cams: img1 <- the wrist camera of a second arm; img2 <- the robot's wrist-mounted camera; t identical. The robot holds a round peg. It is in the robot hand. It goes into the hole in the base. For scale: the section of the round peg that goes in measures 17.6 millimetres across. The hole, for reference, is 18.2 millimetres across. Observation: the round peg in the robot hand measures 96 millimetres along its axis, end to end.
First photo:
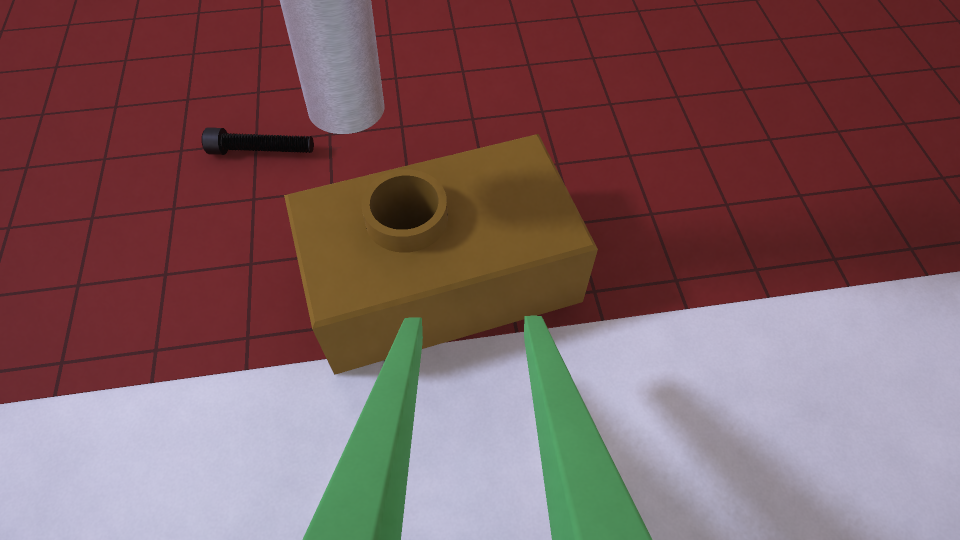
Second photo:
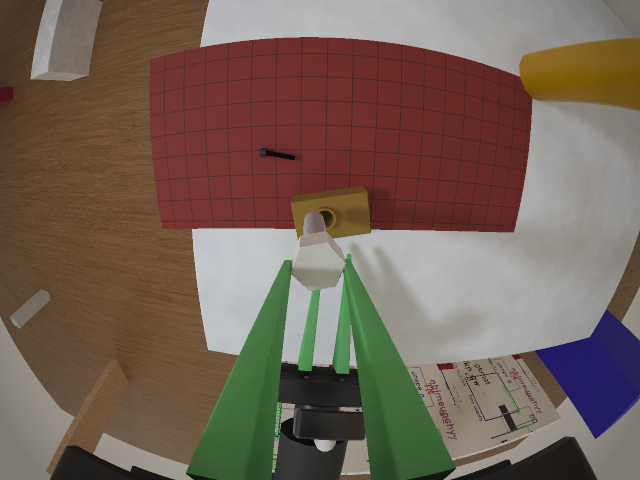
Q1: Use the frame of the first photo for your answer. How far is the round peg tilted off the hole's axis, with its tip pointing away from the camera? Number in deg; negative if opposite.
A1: -4

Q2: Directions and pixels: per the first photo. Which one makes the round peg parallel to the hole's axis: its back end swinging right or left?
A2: Left

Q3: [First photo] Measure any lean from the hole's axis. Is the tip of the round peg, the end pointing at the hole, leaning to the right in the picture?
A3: No

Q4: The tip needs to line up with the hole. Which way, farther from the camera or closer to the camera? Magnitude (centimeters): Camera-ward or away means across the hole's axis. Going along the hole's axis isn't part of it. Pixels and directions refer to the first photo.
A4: Closer, 0.8 cm

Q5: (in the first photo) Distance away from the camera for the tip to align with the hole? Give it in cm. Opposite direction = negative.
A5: -0.8
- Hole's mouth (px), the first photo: x=404, y=201
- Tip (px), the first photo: x=346, y=108
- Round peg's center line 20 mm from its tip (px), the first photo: x=332, y=31
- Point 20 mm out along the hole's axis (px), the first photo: x=396, y=149
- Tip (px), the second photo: x=314, y=221
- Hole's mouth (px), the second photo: x=324, y=219
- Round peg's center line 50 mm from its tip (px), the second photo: x=315, y=240
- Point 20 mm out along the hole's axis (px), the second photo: x=325, y=226
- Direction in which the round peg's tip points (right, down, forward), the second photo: [-0.04, -0.33, 0.94]
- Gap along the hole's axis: 2.8 cm
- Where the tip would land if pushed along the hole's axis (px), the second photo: x=314, y=212
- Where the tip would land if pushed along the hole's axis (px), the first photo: x=364, y=184
